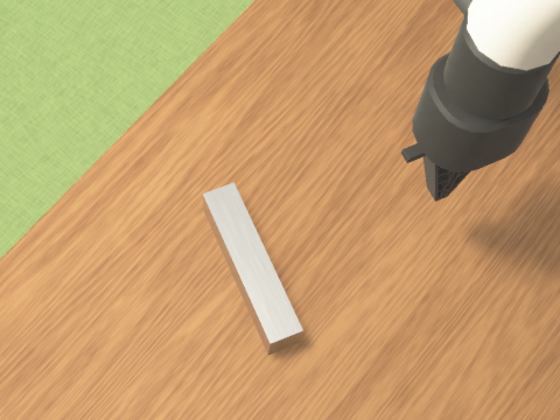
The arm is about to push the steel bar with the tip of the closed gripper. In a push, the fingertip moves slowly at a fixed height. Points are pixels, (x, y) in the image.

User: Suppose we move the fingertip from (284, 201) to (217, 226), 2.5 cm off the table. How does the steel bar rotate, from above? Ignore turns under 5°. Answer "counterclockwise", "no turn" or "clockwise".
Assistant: counterclockwise
